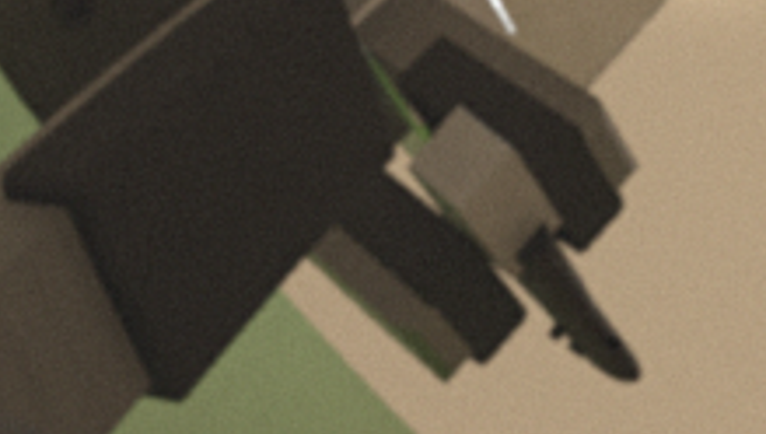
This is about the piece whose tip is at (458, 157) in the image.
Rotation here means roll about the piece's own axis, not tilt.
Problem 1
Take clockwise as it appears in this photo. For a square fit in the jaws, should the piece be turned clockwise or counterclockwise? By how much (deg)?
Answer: Clockwise, 1.4°
